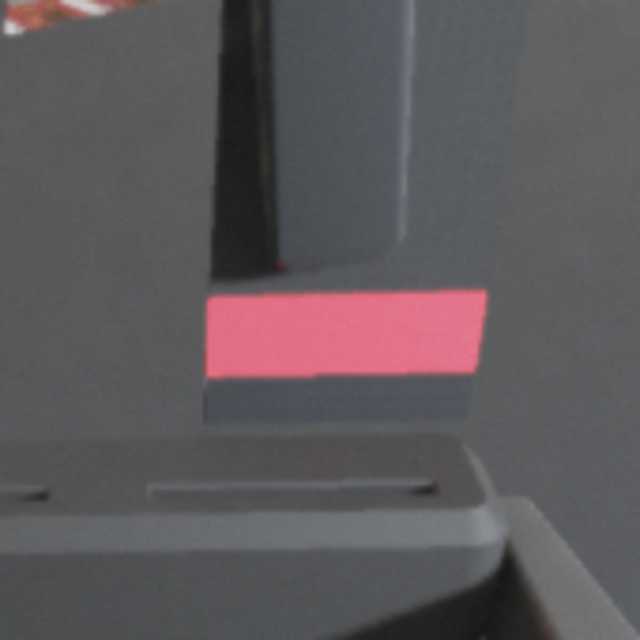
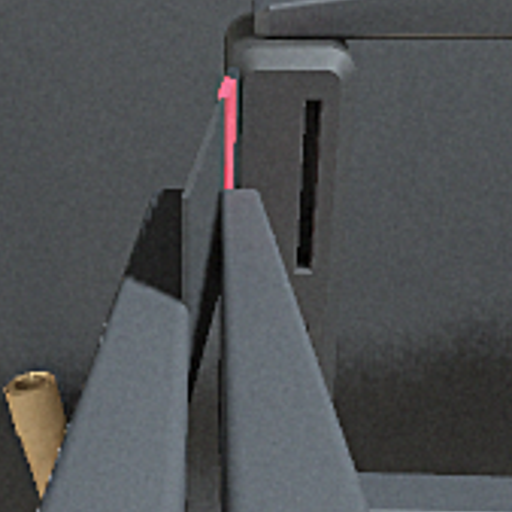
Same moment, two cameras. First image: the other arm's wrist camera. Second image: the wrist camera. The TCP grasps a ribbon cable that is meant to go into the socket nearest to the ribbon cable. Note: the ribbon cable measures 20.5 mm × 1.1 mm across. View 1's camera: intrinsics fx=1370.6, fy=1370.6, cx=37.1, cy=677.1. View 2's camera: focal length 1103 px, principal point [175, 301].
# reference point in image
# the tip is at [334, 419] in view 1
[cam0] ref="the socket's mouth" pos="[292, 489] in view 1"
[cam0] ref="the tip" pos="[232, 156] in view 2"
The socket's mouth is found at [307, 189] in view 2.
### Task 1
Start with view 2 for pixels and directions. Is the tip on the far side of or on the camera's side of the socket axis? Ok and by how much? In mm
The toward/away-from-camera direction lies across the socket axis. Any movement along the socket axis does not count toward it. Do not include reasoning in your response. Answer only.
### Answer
camera's side, 5.6 mm
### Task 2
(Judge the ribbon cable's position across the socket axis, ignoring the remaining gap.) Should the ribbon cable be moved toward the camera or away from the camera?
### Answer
away from the camera
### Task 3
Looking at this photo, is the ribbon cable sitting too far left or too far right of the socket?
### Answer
It's sitting too far left.
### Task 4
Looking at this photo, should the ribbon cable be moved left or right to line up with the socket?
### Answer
It should be moved right.
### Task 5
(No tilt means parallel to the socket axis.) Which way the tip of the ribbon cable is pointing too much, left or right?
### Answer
It points too much to the right.
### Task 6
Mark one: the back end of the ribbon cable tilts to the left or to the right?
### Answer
left
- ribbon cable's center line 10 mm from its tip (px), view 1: [346, 293]
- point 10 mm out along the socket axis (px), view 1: [306, 367]
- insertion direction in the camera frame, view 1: [0.02, 0.76, 0.65]
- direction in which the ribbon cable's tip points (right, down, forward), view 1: [0.02, 0.84, 0.54]
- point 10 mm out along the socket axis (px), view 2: [314, 227]
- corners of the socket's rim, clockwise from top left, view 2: [305, 101], [319, 101], [309, 270], [296, 270]
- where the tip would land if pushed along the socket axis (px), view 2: [232, 153]
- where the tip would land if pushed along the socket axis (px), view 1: [332, 429]
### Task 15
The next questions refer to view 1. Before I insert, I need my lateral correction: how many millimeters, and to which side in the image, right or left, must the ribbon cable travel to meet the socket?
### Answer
2.5 mm, left
